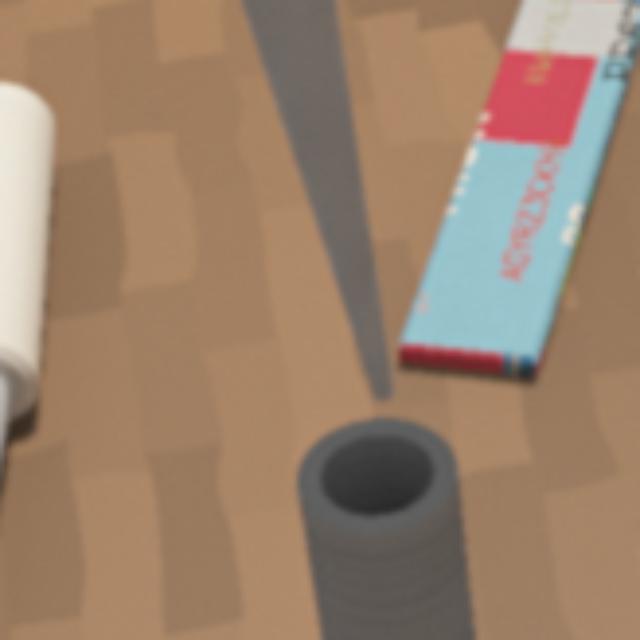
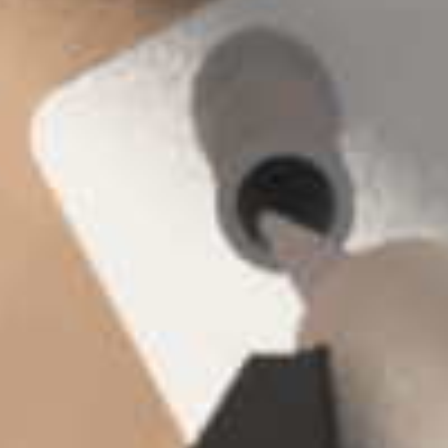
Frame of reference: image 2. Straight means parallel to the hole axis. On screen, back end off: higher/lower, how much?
Higher, 2°

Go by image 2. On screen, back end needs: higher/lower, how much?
Lower, 2°

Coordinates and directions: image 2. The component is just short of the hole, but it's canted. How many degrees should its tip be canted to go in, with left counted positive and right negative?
-6°

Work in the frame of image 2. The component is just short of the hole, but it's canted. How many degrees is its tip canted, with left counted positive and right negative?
+6°

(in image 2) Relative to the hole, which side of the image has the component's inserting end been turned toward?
Left

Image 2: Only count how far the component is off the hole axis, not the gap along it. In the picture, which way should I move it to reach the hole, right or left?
right

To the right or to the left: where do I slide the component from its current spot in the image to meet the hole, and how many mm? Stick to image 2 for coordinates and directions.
To the right, 1.6 mm

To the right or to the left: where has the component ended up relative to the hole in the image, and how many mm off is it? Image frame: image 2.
To the left, 1.6 mm
